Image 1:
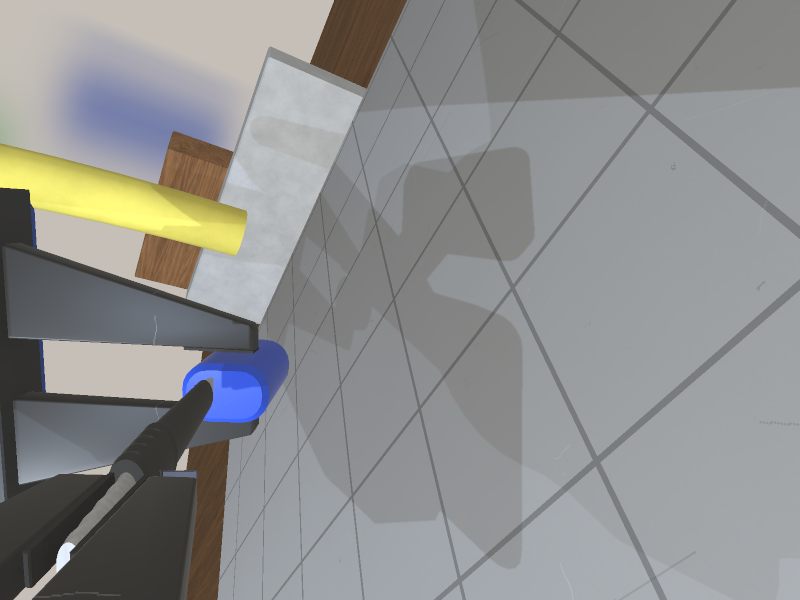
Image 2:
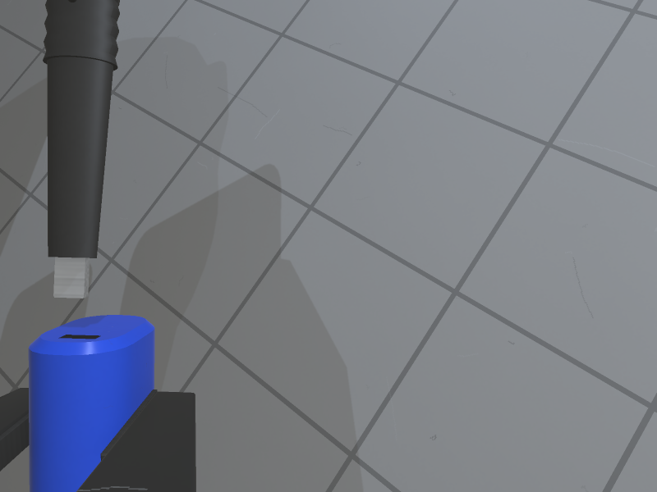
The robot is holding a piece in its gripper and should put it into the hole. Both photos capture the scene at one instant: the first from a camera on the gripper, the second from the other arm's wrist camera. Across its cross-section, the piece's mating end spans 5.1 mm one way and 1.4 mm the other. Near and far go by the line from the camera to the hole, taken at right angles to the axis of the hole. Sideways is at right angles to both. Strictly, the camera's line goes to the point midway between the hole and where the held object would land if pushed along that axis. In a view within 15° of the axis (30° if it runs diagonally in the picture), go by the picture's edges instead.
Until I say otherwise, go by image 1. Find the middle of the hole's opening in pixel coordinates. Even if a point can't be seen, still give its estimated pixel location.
(198, 395)

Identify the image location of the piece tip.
(210, 387)

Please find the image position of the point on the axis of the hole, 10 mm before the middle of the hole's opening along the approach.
(184, 409)

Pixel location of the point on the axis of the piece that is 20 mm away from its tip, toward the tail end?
(188, 415)

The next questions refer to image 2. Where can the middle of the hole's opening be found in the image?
(80, 336)

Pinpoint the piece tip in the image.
(70, 297)

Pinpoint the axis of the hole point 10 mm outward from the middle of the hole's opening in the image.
(80, 275)

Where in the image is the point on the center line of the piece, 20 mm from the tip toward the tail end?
(75, 180)

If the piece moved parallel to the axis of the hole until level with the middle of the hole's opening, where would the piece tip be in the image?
(70, 328)

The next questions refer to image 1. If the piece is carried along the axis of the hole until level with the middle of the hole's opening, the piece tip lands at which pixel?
(217, 380)

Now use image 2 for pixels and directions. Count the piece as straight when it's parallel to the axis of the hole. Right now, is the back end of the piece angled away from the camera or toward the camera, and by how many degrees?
Away from the camera, 4 degrees

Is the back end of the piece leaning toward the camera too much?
No

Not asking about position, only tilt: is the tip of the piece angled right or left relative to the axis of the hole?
Left

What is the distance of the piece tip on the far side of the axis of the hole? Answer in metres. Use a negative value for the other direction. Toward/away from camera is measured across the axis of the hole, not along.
0.0063

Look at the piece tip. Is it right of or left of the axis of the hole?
Left

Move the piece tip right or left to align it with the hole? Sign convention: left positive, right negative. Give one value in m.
-0.0014
